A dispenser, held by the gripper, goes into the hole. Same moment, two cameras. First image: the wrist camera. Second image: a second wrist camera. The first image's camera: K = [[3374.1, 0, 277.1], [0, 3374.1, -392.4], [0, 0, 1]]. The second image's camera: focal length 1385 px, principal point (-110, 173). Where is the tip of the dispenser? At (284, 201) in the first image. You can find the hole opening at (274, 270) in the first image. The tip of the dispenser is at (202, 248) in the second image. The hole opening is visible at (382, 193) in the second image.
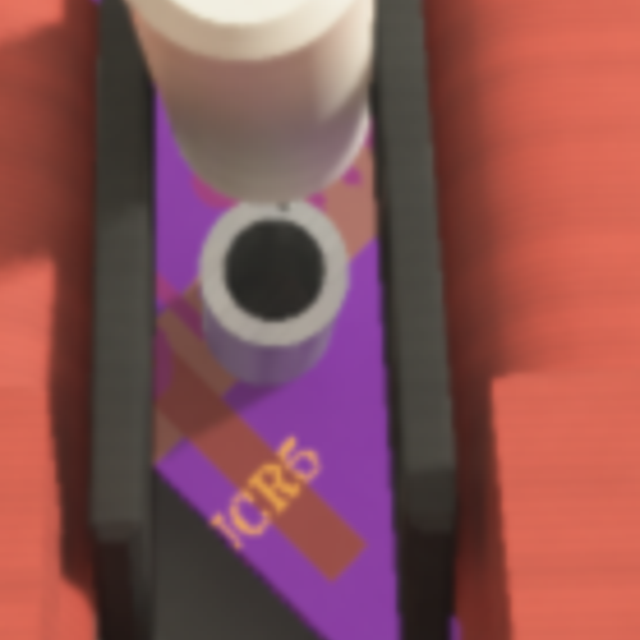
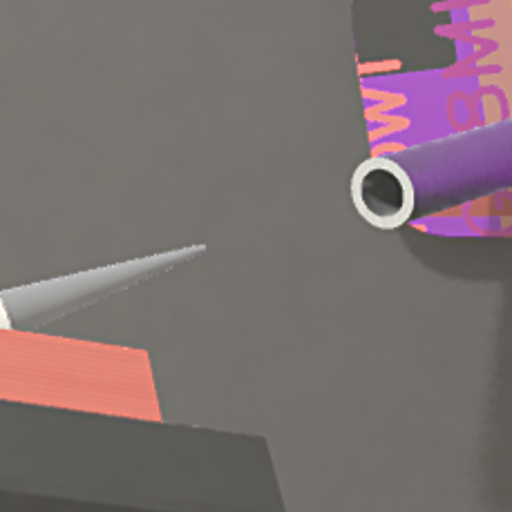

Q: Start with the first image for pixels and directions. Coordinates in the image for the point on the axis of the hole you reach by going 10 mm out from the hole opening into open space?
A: (277, 251)

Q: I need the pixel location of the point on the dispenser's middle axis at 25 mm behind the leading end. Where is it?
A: (272, 126)

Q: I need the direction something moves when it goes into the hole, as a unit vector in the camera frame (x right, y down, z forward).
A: [-0.02, 0.29, 0.96]

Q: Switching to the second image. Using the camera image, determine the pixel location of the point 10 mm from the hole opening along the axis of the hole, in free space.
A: (330, 209)

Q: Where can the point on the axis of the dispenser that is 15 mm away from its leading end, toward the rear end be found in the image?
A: (103, 282)

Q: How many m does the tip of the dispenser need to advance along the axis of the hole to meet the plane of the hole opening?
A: 0.032 m

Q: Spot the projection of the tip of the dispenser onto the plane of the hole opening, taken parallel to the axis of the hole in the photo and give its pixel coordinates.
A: (381, 192)

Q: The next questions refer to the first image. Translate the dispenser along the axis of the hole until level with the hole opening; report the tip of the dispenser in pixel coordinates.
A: (274, 268)

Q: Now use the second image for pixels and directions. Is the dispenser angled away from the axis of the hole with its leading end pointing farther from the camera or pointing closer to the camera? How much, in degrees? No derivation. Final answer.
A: 2° closer

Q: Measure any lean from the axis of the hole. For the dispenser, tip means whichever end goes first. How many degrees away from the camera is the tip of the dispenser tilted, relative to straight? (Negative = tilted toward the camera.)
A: -2°

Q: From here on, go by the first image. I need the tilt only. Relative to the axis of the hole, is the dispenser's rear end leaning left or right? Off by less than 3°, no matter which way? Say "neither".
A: neither

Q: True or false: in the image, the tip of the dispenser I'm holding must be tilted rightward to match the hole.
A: False
